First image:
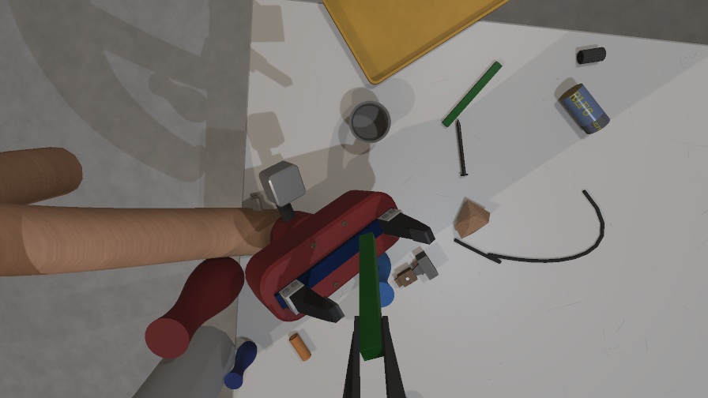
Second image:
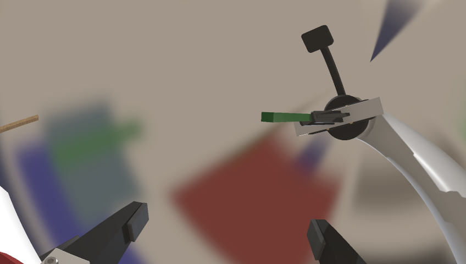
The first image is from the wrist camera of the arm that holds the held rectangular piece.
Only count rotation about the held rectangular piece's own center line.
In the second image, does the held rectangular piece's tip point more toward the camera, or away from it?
toward
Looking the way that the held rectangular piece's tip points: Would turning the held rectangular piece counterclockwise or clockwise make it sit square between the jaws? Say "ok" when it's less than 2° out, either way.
clockwise
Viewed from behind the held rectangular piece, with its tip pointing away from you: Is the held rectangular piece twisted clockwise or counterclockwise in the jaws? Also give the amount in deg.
19° counterclockwise
